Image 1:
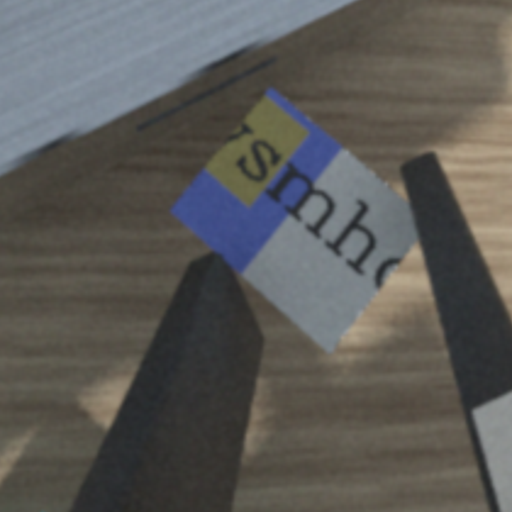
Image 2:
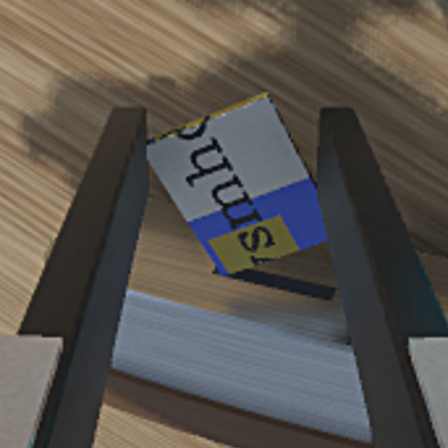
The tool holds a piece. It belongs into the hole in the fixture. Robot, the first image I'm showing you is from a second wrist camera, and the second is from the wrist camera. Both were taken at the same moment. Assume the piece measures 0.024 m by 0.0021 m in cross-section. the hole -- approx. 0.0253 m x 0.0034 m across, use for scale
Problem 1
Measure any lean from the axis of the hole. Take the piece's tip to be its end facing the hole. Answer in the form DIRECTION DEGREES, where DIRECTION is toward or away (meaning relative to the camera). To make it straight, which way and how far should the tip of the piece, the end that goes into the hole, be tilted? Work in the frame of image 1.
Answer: away 4

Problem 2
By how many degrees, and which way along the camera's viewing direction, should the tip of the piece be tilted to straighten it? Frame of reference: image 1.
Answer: 4° away from the camera

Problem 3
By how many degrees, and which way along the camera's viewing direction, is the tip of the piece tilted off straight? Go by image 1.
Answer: 4° toward the camera

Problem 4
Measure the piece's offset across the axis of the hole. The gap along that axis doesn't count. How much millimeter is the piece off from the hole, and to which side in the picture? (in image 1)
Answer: 2 mm to the left

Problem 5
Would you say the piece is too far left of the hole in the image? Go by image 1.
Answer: Yes

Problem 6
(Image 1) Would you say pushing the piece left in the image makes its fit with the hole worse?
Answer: Yes

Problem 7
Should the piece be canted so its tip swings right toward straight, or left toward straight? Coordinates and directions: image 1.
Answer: Right

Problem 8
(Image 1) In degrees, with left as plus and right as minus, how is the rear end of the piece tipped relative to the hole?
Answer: -19°

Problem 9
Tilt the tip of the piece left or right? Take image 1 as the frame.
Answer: Right
